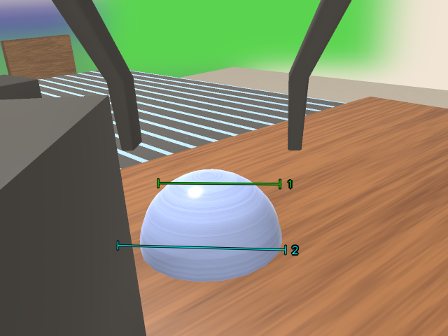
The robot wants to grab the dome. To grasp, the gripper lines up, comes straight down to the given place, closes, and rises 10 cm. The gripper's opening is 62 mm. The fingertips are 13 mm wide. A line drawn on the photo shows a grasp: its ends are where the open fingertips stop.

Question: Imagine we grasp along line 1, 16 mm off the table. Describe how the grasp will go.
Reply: It slips out as the fingers close.
